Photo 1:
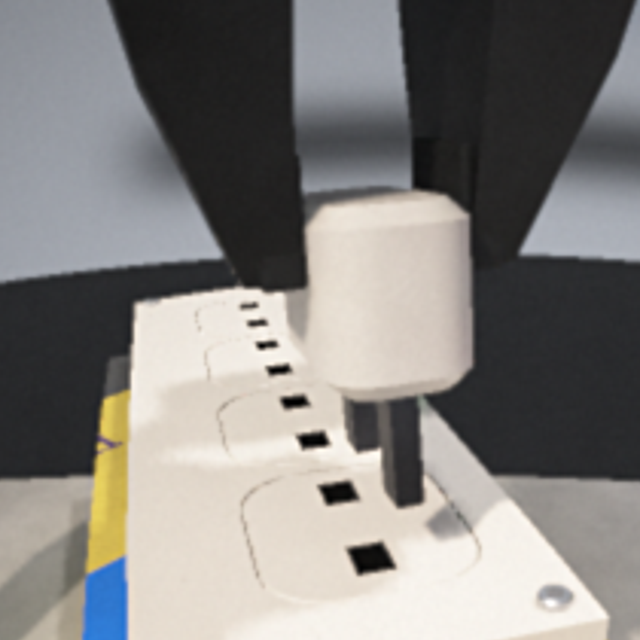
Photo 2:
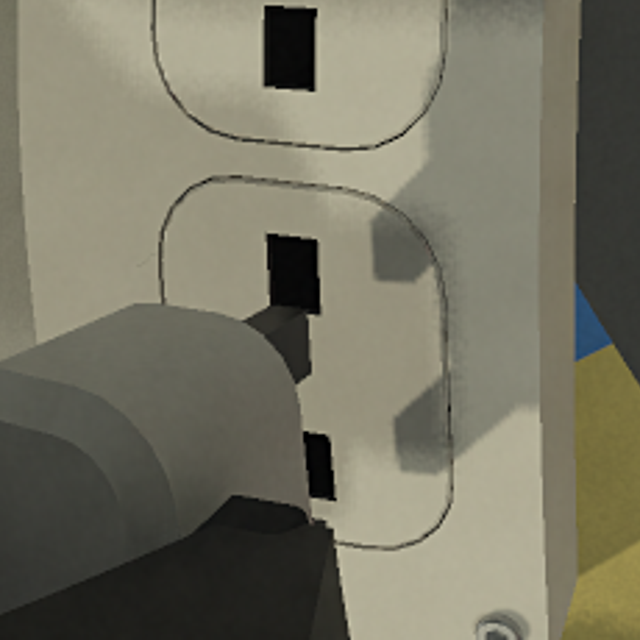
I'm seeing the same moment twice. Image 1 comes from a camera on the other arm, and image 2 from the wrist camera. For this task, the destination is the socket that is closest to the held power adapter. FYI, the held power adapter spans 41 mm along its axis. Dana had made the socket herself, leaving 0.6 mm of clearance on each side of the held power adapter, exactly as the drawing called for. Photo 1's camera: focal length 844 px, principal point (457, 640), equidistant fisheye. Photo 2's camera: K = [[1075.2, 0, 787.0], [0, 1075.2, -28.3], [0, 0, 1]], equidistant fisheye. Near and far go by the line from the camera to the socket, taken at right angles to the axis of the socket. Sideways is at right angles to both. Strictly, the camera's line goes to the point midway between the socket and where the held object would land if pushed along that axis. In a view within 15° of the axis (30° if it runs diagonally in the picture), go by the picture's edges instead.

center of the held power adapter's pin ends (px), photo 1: (382, 471)
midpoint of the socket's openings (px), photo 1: (353, 522)
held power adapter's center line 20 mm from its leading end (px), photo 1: (372, 340)
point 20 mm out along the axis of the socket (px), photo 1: (346, 403)
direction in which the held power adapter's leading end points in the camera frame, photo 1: [0.03, 0.82, 0.57]
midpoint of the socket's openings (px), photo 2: (299, 373)
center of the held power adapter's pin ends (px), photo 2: (302, 444)
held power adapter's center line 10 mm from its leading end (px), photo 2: (257, 483)
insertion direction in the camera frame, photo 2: [-0.03, -0.02, 1.00]
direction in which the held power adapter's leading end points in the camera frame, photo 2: [0.00, 0.04, 1.00]
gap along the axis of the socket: 9.8 mm
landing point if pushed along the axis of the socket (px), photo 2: (337, 406)
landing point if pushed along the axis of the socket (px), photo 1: (384, 528)

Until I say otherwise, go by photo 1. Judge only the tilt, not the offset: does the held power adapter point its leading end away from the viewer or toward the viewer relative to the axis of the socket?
toward

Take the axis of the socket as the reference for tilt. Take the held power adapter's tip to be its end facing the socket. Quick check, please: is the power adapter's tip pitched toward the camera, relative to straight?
Yes

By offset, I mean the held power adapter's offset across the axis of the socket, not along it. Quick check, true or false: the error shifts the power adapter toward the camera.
True

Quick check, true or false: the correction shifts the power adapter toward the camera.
False

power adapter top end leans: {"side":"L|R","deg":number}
{"side":"L","deg":2.3}

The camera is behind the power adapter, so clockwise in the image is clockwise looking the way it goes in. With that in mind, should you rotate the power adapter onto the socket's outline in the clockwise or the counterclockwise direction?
Rotate it in the clockwise direction.

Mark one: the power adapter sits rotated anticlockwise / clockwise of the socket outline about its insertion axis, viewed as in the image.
anticlockwise

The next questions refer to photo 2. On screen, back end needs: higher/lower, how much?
Lower, 3.3°
